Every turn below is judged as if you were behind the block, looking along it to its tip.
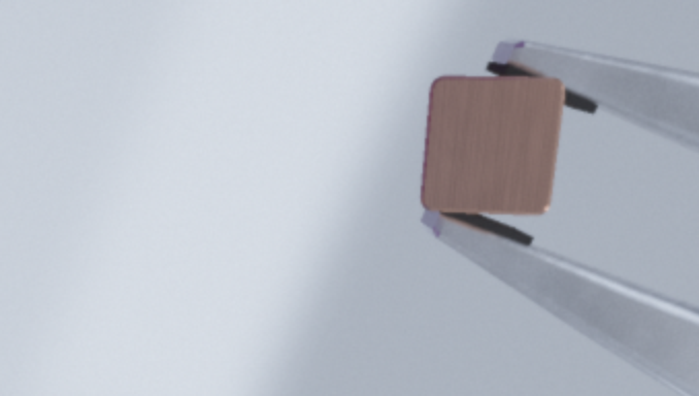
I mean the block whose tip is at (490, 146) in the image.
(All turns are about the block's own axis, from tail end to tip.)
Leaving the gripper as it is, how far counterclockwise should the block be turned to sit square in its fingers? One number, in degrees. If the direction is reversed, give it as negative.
19
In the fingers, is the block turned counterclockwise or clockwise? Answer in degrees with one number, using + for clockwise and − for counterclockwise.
19
